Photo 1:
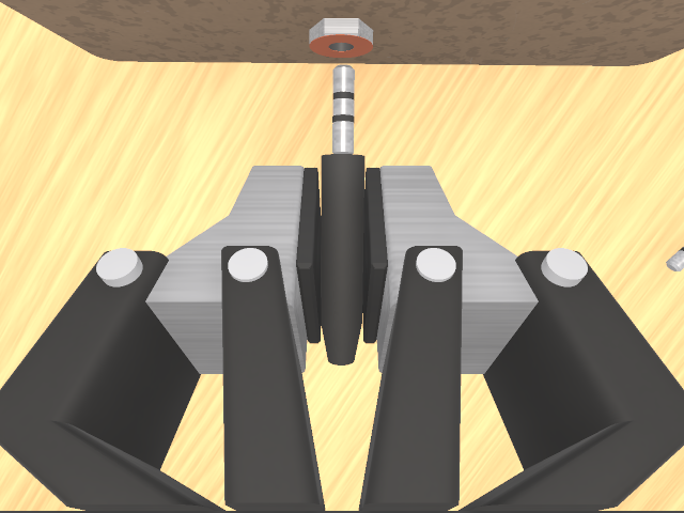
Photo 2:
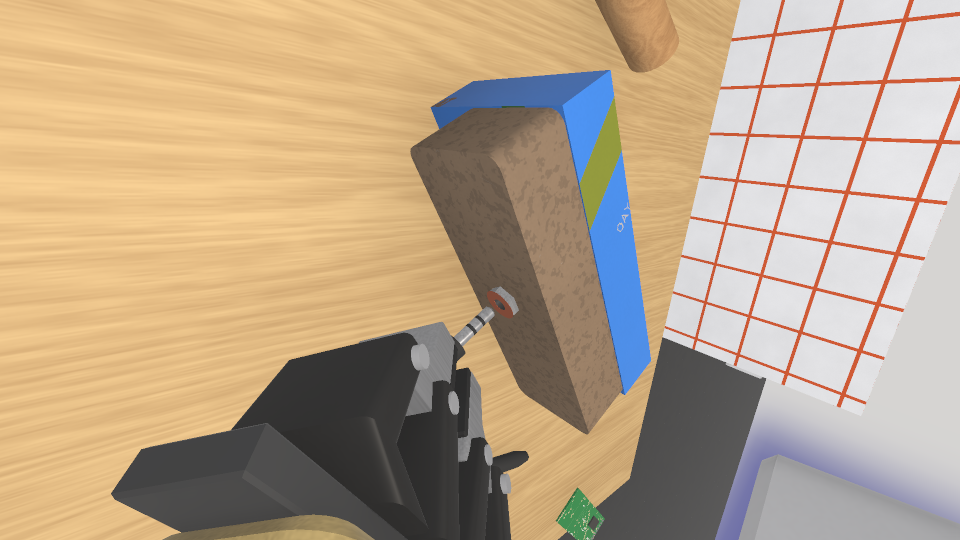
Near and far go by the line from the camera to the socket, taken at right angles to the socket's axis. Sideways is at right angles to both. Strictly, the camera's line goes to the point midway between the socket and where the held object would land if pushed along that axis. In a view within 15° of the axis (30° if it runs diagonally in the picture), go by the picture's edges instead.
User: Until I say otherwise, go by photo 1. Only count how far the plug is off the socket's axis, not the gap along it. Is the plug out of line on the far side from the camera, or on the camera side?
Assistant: On the far side from the camera, 1.2 mm.
